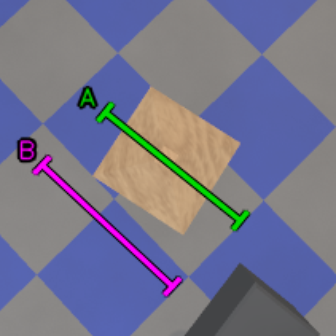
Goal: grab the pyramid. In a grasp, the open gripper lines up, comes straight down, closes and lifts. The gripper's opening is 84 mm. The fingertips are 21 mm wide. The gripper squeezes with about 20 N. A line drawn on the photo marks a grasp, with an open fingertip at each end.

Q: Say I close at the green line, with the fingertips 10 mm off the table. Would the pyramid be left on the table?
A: Yes
